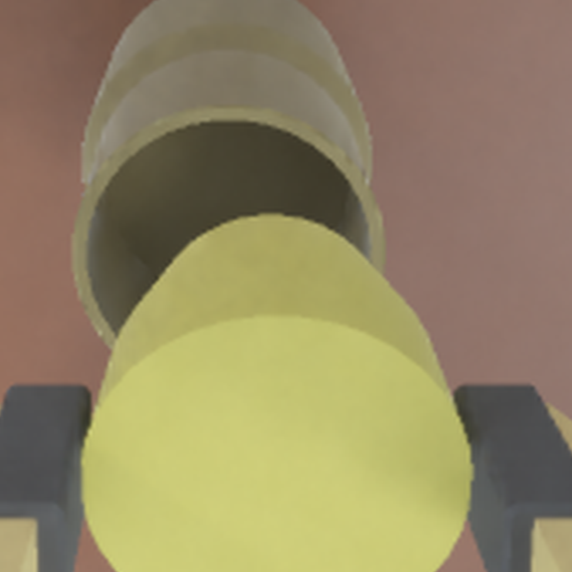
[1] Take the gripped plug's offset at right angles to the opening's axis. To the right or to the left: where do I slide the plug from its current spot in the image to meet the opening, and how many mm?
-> To the left, 4.0 mm
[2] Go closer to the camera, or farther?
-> Closer.
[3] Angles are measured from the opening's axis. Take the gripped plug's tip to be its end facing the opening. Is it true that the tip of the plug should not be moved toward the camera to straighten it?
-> Yes
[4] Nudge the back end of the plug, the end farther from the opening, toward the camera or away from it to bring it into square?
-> Toward the camera
